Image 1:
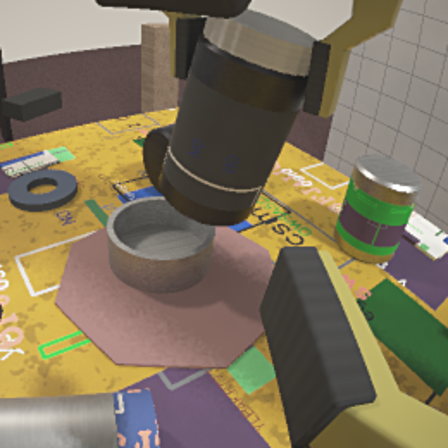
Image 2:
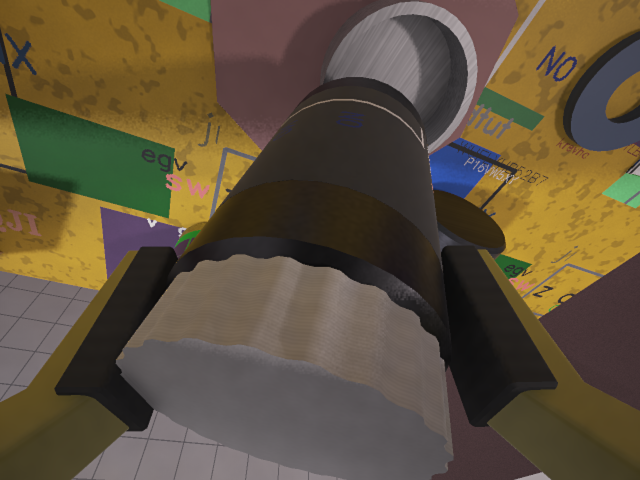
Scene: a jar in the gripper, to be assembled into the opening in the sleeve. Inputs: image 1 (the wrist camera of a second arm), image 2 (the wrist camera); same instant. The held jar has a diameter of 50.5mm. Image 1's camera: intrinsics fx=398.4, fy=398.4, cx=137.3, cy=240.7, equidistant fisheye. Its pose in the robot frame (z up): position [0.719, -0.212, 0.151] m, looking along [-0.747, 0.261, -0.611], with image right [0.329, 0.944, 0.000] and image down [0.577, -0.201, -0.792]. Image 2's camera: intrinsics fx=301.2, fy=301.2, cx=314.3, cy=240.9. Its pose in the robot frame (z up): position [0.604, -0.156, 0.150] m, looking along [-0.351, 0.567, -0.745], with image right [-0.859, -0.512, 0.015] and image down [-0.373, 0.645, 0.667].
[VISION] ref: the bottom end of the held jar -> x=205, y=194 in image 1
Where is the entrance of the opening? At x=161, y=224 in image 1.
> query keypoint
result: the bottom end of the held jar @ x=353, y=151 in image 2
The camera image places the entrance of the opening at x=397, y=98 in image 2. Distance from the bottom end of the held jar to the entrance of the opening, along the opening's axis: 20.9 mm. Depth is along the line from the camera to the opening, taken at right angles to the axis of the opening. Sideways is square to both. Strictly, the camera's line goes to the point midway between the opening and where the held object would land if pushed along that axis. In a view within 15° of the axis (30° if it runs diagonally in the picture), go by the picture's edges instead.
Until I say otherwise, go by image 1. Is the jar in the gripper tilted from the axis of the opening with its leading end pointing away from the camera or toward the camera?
away

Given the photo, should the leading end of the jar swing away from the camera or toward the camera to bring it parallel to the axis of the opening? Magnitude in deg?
toward, 7°

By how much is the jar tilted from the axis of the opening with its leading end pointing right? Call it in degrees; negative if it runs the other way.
-12

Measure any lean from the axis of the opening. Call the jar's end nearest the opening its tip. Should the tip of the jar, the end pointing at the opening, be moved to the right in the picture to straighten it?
Yes
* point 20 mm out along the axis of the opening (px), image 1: x=162, y=193
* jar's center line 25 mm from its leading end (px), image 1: x=220, y=155
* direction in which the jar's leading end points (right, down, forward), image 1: [-0.18, 0.68, 0.71]
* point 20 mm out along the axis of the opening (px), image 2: x=410, y=116
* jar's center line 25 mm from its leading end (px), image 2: x=343, y=187
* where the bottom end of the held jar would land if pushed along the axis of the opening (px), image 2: x=347, y=129
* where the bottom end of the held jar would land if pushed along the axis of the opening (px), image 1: x=202, y=227
